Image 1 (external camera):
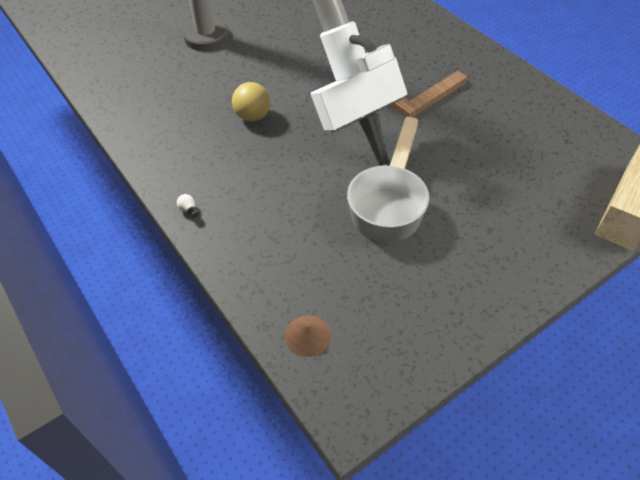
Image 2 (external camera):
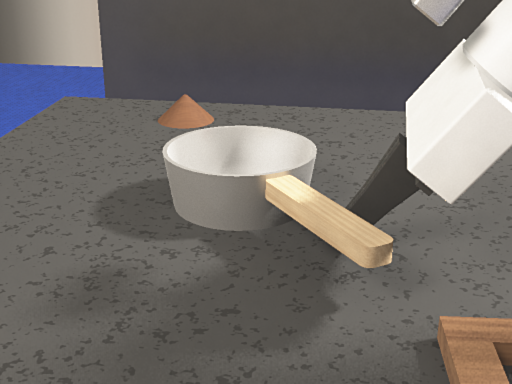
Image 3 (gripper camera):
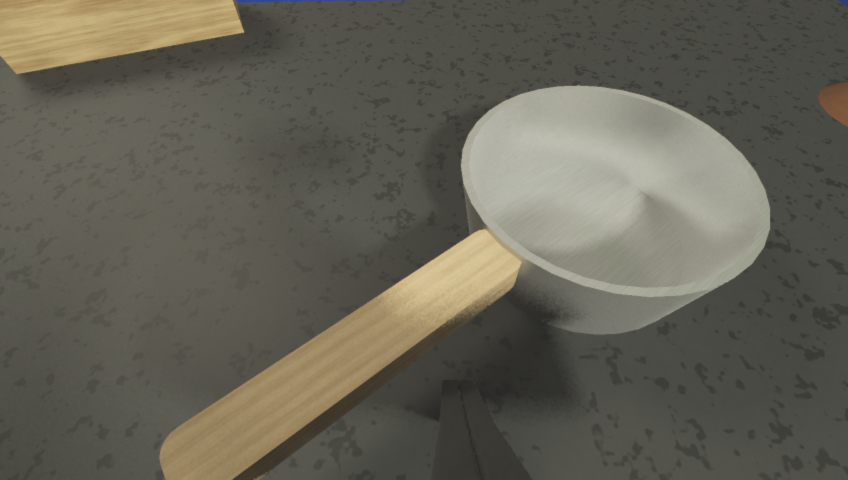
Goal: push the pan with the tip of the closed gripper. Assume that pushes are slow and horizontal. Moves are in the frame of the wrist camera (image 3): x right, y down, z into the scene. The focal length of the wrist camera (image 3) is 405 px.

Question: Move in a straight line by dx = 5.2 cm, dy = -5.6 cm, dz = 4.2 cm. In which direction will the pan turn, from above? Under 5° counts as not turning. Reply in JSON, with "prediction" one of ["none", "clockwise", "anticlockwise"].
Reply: {"prediction": "none"}
